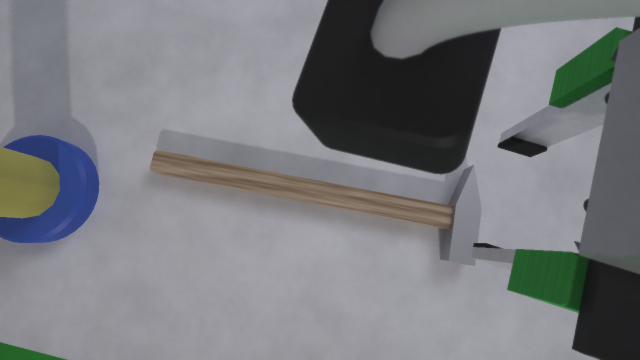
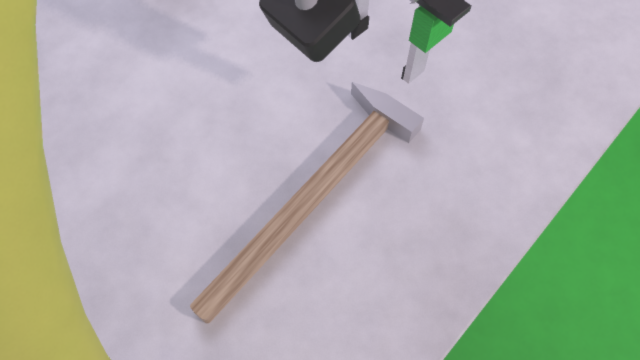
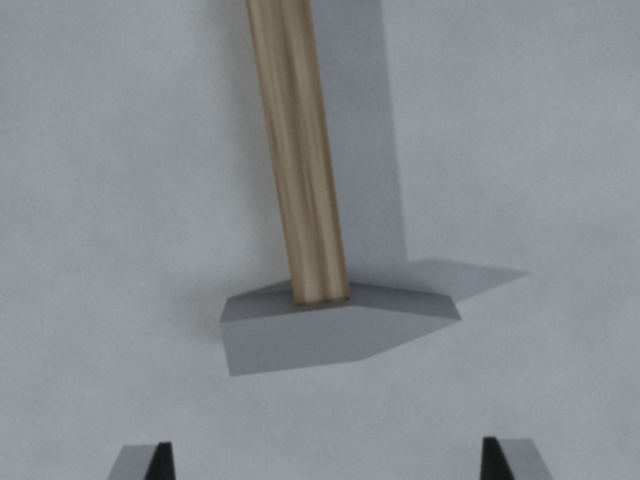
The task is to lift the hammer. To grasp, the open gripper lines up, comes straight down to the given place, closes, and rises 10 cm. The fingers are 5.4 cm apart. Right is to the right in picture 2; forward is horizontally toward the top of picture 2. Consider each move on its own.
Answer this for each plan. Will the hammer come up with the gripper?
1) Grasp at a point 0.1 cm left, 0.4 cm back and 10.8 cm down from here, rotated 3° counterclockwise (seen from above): Yes.
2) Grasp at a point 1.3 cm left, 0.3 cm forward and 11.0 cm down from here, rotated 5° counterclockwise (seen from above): Yes.
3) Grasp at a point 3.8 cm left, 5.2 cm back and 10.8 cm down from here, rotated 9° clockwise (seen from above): Yes.
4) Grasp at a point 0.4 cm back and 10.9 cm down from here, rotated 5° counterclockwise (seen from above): Yes.
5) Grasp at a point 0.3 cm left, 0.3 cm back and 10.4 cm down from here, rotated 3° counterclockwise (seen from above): Yes.
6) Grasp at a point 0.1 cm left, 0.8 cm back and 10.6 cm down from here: Yes.
